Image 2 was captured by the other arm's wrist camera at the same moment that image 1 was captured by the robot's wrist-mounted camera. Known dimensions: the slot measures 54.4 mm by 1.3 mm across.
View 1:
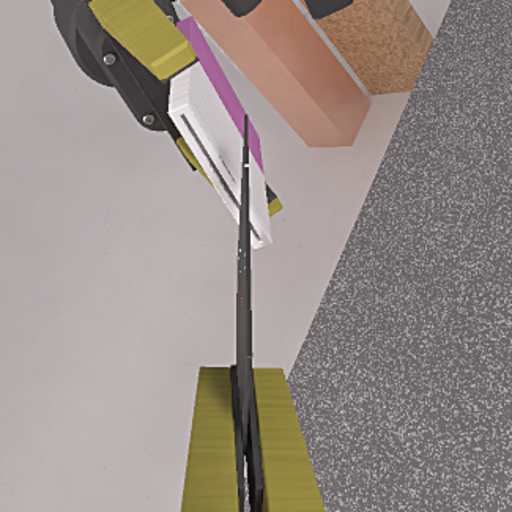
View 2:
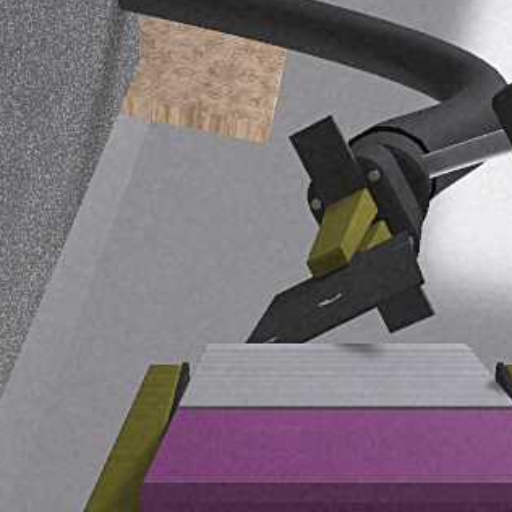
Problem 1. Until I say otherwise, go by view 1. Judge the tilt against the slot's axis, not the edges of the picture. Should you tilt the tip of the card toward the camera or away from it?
toward

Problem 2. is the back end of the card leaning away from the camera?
no

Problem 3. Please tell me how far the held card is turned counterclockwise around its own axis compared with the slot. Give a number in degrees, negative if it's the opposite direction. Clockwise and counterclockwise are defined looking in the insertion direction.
-27

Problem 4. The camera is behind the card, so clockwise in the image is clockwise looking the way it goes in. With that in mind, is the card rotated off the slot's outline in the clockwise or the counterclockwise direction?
It's rotated off in the clockwise direction.

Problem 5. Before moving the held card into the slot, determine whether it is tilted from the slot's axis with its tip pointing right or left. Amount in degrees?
2 degrees right

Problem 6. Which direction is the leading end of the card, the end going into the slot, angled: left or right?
right

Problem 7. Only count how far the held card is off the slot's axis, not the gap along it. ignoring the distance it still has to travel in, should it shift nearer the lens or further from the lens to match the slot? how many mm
nearer the lens, 1.0 mm

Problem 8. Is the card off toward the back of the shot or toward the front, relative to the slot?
Toward the back

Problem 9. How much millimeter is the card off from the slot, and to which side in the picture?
5.2 mm to the right

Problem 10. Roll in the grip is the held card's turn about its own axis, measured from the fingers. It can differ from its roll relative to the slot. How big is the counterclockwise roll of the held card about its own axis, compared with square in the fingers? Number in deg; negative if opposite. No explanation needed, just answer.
0
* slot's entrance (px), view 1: (223, 183)
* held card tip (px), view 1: (242, 194)
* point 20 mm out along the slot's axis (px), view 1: (225, 228)
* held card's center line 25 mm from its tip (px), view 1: (242, 248)
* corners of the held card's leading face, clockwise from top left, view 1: (244, 118), (247, 118), (239, 262), (237, 262)
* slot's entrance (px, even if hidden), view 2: (336, 357)
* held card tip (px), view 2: (322, 332)
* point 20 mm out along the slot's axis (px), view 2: (331, 332)
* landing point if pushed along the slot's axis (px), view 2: (323, 338)
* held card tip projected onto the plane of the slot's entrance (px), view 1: (241, 185)

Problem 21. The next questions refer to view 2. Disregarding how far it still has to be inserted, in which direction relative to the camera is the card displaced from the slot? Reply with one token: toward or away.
toward

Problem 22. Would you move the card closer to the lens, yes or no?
No
